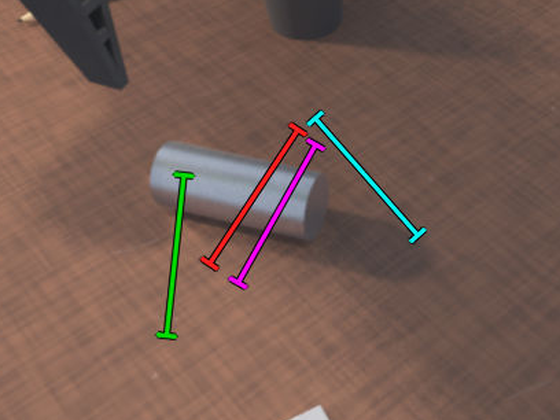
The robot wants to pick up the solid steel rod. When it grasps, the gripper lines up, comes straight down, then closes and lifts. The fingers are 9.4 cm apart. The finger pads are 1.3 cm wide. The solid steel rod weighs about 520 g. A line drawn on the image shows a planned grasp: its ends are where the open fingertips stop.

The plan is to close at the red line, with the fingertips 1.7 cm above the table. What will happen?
It's held firmly, and lifts cleanly.
